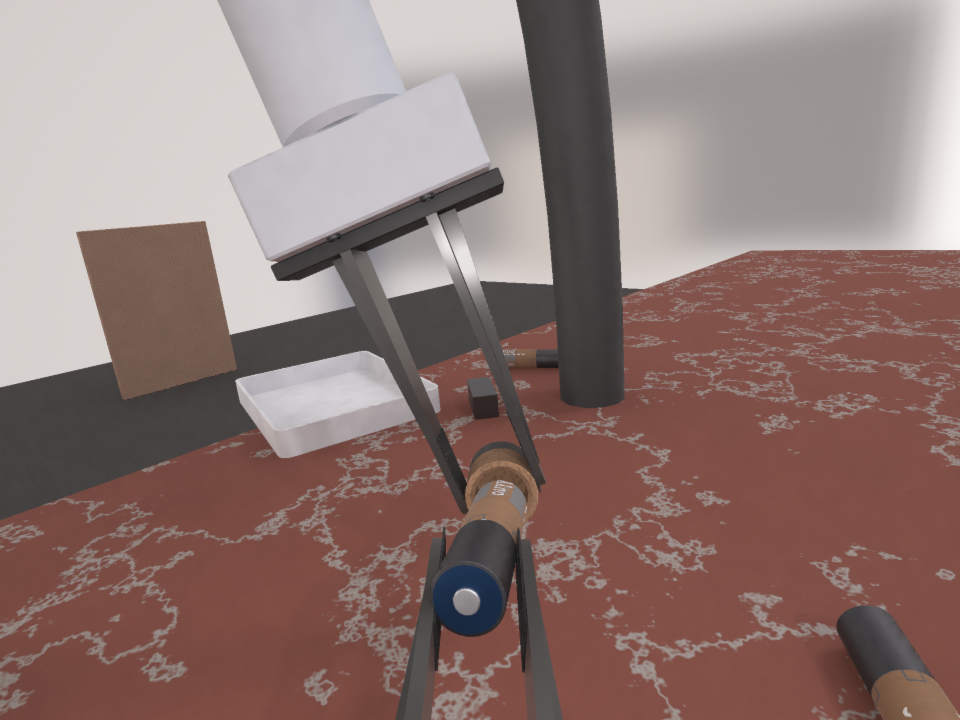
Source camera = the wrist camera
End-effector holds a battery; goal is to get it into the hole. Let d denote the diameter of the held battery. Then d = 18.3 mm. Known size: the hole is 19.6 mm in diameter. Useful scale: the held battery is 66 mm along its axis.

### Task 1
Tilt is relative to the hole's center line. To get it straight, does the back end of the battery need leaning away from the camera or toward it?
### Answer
Away from the camera
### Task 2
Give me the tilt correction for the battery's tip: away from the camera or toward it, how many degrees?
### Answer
Toward the camera, 2°
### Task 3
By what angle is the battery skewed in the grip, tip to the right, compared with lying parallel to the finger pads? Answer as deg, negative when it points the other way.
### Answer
9
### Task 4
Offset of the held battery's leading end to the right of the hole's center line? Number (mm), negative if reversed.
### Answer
-0.4
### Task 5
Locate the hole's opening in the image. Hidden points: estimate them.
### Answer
(501, 496)
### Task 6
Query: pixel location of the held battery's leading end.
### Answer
(500, 505)
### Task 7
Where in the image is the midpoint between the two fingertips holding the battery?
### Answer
(481, 549)
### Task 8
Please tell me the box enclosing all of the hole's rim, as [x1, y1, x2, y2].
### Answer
[474, 470, 528, 522]
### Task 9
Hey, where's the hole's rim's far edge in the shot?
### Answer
(501, 522)
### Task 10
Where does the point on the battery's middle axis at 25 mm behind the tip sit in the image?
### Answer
(490, 533)
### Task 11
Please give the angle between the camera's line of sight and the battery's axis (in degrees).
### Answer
20°
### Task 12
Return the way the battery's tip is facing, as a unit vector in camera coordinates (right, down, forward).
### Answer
[0.16, -0.07, 0.98]
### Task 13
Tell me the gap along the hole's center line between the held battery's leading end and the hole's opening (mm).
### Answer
8.9 mm
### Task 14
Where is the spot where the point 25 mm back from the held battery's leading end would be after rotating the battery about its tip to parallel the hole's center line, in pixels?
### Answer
(500, 536)
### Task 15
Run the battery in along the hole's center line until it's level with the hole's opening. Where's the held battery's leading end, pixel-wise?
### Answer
(500, 496)
